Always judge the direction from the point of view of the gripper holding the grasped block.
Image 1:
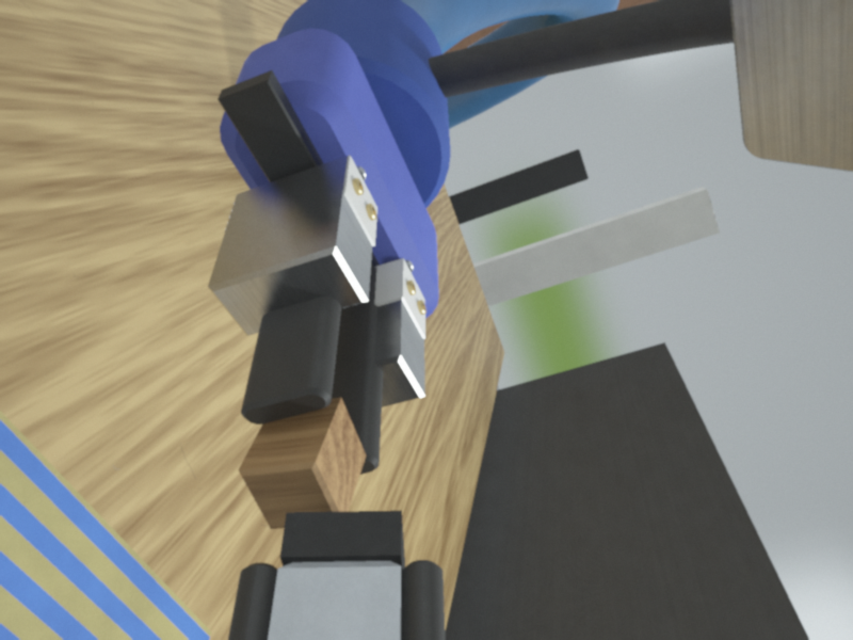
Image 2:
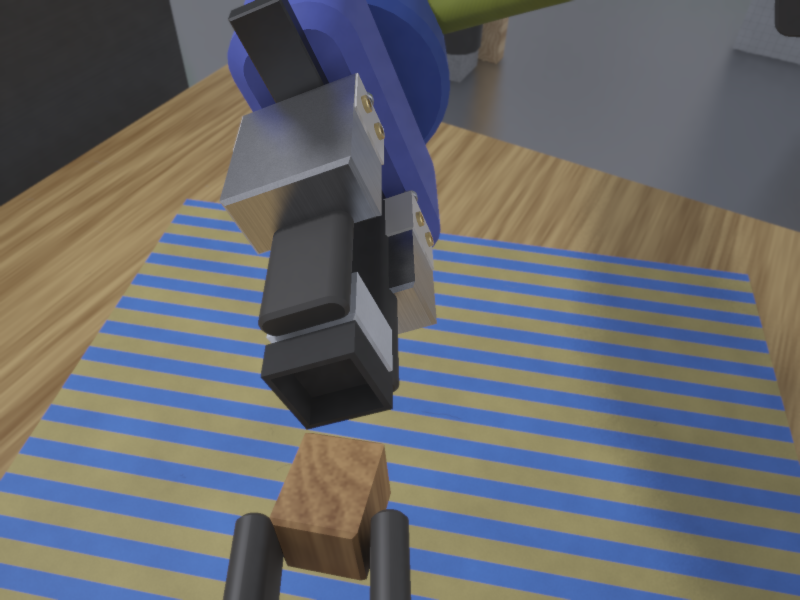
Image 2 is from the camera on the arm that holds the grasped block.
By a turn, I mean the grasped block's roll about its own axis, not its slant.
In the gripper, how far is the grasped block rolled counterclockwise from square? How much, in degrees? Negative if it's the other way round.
3

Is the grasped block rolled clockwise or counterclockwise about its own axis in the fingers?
counterclockwise
